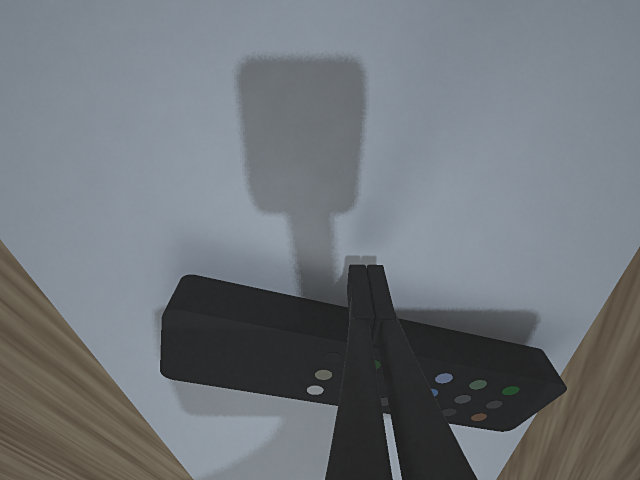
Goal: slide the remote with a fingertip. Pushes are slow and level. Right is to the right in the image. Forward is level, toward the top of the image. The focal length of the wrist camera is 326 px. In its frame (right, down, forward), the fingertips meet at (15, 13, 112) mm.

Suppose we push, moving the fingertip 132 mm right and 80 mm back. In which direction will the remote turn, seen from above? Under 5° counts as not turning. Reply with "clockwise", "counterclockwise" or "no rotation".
no rotation

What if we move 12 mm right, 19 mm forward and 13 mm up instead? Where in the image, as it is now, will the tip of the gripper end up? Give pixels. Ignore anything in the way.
(419, 258)

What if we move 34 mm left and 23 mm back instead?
(270, 322)
